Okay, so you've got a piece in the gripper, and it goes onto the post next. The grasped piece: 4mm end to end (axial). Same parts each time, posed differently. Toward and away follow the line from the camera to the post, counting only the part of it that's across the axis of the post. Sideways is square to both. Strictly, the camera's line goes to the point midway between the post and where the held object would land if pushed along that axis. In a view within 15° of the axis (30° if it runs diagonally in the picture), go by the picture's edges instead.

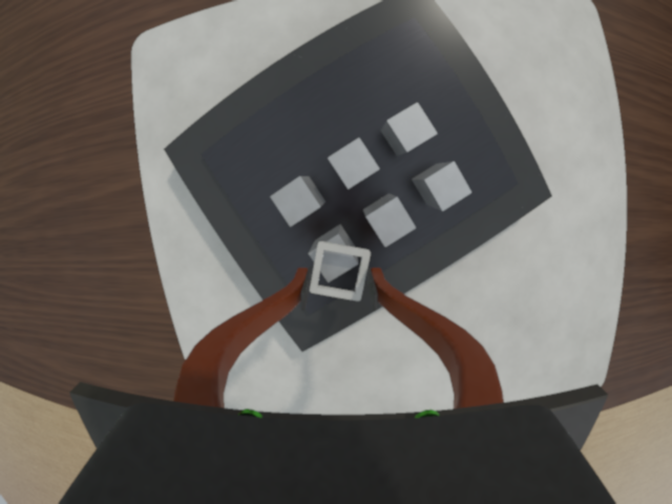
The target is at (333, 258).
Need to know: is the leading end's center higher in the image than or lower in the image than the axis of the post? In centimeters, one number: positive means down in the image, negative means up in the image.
0.45
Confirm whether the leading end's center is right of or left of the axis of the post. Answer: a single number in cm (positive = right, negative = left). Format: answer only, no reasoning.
0.40
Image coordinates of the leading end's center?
(339, 270)

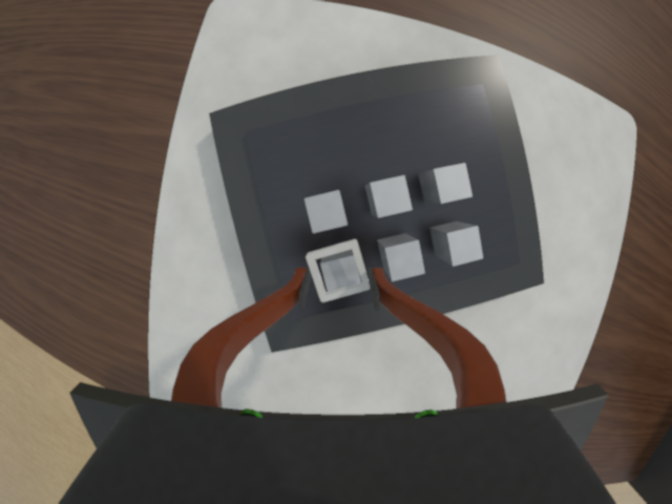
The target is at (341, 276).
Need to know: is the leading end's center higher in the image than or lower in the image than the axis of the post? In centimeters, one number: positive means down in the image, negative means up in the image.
-0.64
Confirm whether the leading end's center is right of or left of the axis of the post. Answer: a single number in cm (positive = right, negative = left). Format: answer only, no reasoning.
-0.18
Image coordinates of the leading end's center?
(338, 270)

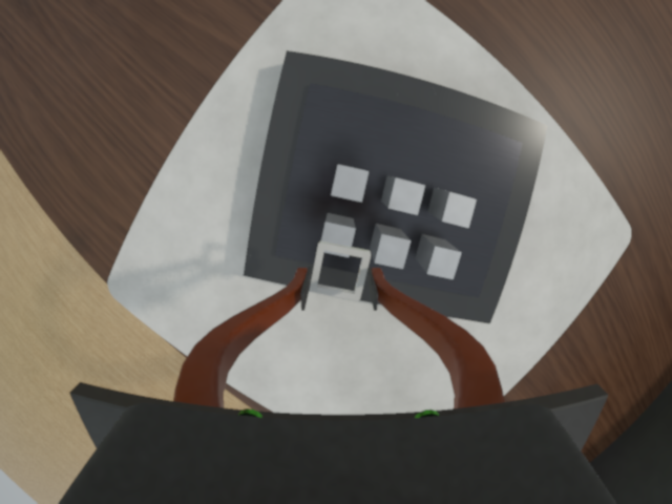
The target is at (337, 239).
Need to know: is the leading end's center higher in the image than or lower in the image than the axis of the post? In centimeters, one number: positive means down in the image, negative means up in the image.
0.63
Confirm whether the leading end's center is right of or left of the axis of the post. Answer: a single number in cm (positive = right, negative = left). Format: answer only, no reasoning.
0.17
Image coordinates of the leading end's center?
(339, 270)

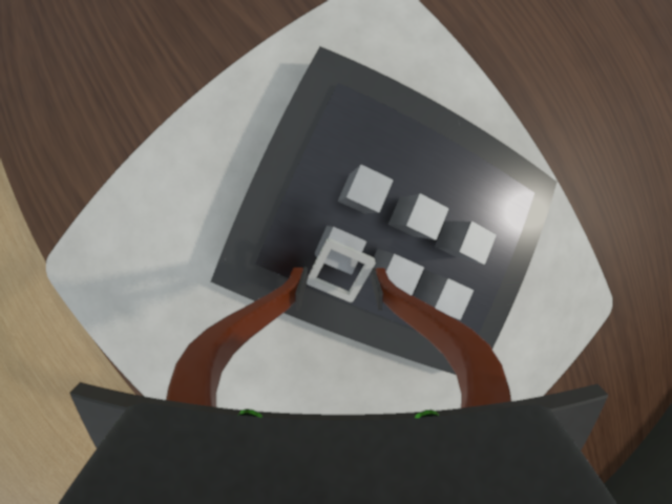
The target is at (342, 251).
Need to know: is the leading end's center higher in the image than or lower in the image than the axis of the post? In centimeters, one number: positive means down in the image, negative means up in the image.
0.95
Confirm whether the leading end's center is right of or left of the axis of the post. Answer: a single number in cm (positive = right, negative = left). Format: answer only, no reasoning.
-0.23
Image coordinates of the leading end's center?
(340, 269)

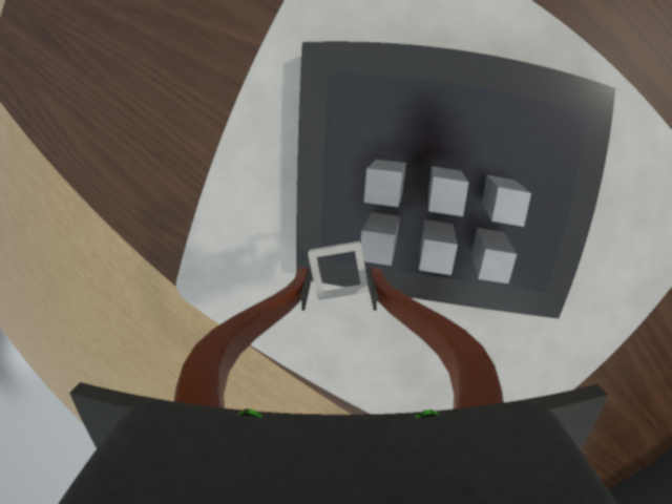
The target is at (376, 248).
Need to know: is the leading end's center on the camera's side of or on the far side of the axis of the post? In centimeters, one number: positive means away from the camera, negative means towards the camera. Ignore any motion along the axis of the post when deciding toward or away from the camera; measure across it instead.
0.67
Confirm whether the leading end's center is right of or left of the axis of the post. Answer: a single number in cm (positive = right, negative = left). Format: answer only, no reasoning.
-1.48
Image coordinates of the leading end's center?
(338, 270)

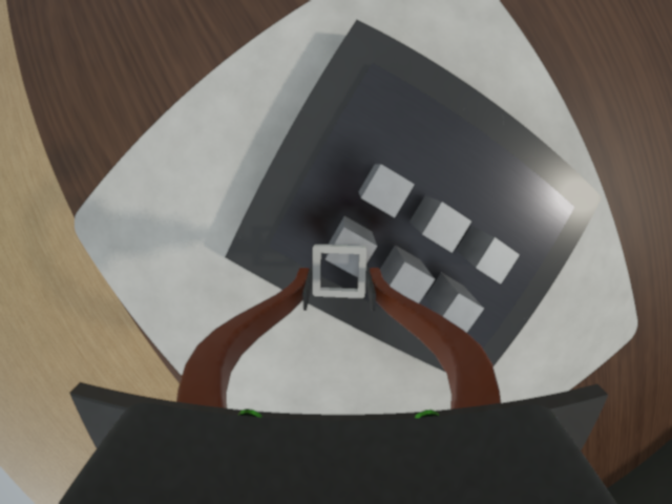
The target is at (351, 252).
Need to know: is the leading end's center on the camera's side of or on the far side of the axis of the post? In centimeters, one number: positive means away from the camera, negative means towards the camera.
0.95
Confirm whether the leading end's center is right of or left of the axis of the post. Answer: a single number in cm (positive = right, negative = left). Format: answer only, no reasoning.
-0.62
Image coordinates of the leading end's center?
(339, 270)
